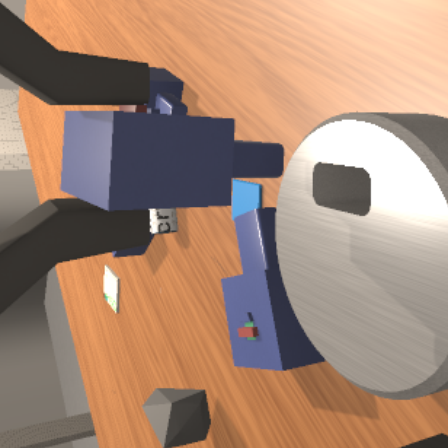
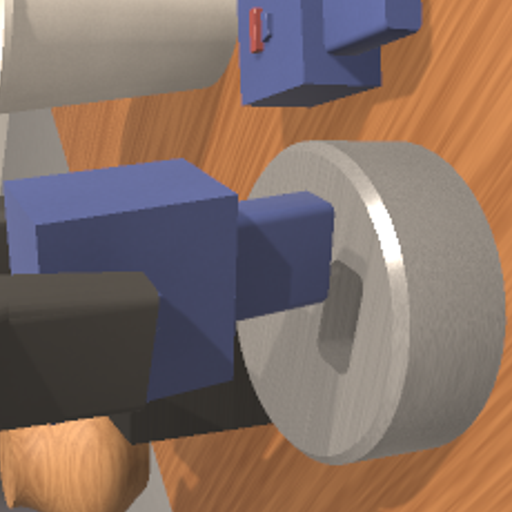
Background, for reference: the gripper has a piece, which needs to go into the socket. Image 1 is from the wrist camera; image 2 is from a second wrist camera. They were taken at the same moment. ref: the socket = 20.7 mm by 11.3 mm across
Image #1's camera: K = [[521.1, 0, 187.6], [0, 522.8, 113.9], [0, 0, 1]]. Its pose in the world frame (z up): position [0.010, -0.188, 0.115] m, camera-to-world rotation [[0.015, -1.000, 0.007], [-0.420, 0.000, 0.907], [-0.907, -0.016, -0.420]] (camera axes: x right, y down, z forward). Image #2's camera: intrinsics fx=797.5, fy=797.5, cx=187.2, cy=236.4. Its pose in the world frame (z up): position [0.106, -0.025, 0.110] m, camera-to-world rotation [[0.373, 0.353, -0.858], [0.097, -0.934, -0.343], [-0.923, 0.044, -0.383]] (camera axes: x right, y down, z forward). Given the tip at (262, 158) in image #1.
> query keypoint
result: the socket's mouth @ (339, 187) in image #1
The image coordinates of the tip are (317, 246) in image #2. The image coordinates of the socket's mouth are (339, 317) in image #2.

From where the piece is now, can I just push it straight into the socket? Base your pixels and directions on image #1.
Not yet. Swing the piece's tail end 6 degrees away from the viewer, pivoting on its tip. Move the piece 0.0082 m toward the bottom of the picture and 0.0164 m toward the viewer. Then push it straight in.
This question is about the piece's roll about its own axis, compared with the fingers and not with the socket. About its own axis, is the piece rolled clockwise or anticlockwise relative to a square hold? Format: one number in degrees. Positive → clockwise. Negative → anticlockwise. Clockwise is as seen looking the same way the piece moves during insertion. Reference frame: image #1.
0
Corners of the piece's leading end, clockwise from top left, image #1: (243, 141), (284, 144), (283, 177), (242, 170)
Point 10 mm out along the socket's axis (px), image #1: (306, 189)
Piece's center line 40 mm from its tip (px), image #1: (124, 155)
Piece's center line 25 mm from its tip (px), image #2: (181, 271)
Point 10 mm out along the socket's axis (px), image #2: (292, 321)
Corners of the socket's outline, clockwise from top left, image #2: (332, 255), (365, 278), (346, 380), (315, 351)
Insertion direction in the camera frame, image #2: [0.92, -0.04, 0.38]
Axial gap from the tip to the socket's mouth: 0.0114 m
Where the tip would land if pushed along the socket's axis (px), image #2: (374, 243)
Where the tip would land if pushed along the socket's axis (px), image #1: (297, 157)
